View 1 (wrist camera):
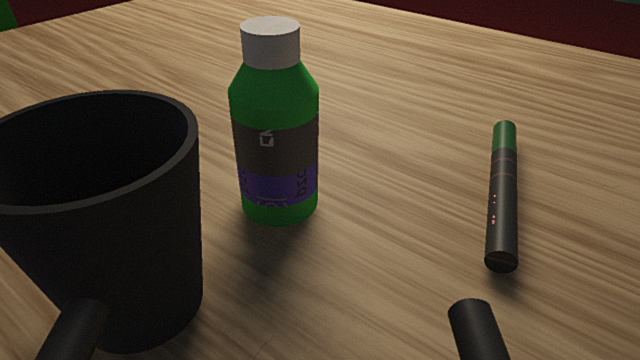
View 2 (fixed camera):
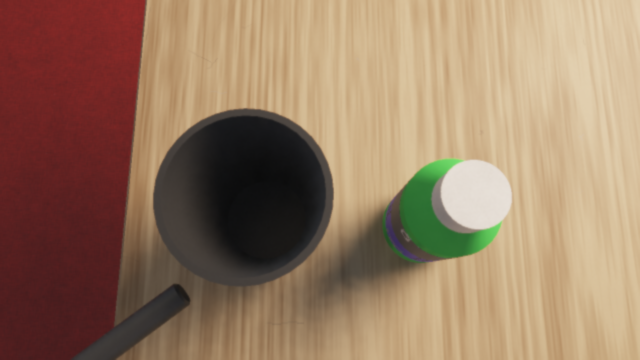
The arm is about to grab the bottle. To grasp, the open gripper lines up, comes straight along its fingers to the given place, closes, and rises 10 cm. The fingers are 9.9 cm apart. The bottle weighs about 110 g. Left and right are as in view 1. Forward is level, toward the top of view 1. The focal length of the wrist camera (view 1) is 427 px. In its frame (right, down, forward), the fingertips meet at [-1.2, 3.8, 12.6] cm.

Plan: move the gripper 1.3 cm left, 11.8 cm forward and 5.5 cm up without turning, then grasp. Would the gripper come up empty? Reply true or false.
true

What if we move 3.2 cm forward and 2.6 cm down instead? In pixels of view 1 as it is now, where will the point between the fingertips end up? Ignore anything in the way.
[290, 279]

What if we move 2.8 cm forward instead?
[285, 240]

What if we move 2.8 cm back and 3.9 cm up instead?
[259, 304]

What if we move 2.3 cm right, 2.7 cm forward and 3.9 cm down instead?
[345, 309]
